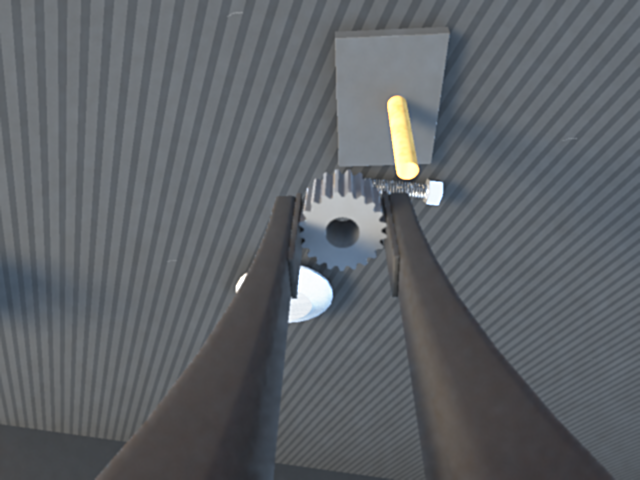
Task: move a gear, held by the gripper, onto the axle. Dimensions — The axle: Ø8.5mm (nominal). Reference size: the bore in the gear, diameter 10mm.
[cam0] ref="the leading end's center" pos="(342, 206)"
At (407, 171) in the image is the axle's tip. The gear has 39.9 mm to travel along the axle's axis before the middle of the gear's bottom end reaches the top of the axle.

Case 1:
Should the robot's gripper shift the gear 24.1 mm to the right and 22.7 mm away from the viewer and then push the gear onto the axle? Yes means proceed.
No. Swing the gear's tail end 20.2° away from the viewer, pivoting on its leading end. Then make that move, and slide it straight on.
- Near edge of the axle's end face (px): (407, 162)
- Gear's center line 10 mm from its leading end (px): (342, 220)
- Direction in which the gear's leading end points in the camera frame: [0.04, -0.47, 0.88]
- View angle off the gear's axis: 24.0°
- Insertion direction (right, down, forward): [0.01, -0.74, 0.67]
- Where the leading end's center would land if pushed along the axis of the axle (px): (340, 131)
